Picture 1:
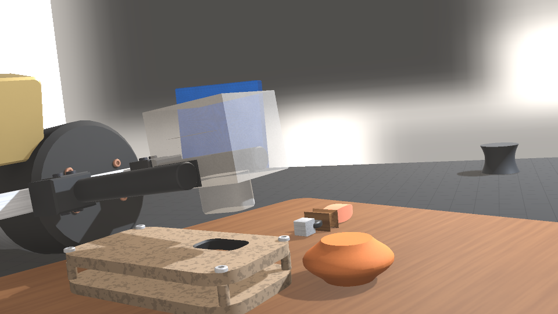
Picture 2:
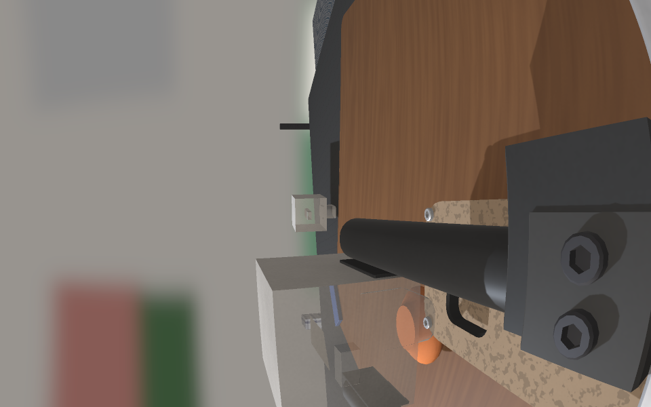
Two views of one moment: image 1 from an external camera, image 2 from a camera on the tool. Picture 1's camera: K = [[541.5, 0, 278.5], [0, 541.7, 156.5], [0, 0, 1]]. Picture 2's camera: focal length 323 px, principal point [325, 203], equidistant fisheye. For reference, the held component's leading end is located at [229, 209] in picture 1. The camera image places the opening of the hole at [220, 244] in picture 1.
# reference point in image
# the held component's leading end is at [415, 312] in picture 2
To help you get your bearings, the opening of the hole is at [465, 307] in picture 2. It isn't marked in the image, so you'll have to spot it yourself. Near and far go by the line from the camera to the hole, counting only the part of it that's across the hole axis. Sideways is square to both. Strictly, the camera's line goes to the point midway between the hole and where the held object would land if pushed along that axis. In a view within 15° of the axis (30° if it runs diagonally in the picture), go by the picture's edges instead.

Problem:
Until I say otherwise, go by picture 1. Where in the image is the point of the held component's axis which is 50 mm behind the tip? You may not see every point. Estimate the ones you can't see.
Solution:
[210, 109]
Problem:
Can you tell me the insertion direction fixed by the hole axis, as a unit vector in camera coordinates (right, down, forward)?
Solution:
[0.09, 0.99, 0.11]
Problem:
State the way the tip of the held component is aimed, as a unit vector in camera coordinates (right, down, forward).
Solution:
[0.18, 0.98, 0.05]
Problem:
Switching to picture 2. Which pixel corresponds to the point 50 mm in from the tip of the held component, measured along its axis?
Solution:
[278, 332]
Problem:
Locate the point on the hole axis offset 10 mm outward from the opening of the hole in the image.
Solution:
[442, 311]
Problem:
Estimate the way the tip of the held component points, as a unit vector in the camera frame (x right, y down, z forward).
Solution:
[0.96, -0.02, 0.29]
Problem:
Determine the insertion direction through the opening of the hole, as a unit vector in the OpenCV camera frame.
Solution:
[0.98, -0.03, 0.18]
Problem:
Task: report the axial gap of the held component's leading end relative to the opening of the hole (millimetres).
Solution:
17.7 mm
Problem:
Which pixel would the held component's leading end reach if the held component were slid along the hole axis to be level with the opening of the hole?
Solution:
[455, 305]
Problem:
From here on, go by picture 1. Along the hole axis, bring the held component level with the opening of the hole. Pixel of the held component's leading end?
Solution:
[232, 244]
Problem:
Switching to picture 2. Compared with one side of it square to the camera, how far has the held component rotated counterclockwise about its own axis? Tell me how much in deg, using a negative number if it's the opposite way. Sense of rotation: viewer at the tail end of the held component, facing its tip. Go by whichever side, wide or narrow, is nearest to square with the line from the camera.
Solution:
-22
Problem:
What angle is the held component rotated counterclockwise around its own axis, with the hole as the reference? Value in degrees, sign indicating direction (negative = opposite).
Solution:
0
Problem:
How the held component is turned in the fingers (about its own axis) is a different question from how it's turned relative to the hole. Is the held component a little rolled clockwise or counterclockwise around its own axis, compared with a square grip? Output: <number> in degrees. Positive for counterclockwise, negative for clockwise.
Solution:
0
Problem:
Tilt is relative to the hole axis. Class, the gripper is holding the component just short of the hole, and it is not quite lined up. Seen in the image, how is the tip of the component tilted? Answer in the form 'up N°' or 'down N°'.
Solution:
up 2°
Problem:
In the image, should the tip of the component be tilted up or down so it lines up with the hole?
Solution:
down
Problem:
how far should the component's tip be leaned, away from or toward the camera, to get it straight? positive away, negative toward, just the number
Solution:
-6°
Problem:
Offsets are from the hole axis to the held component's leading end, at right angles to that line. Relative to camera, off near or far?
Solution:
Far
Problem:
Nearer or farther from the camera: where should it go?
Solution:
nearer
